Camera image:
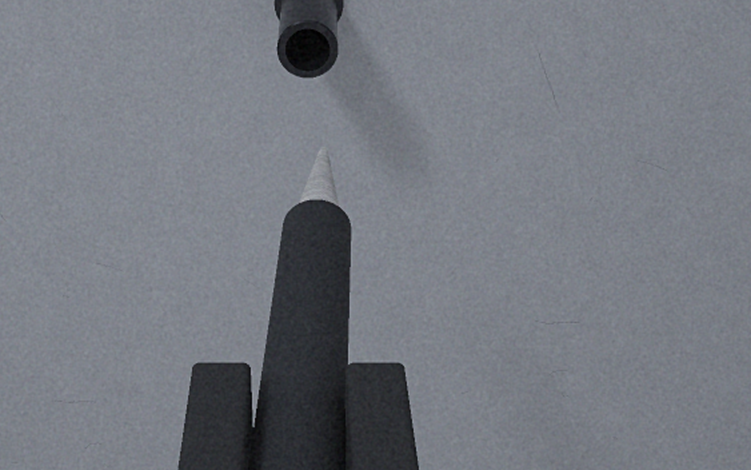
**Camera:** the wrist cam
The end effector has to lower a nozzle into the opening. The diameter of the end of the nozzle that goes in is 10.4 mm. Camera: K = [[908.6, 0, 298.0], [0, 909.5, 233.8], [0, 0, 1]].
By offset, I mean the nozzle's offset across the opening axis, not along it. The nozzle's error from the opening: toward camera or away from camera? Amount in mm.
Away from camera, 15.1 mm.

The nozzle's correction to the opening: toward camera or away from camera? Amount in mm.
Toward camera, 15.1 mm.

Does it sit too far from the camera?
Yes.

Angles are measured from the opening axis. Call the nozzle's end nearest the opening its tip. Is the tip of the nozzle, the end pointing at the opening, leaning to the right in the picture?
Yes

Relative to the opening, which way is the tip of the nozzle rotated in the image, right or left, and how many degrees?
Right, 2.5 degrees

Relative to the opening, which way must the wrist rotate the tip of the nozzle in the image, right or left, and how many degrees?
Left, 2.5 degrees

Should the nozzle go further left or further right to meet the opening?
left

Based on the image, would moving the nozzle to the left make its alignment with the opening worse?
No

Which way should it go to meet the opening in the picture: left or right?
Left
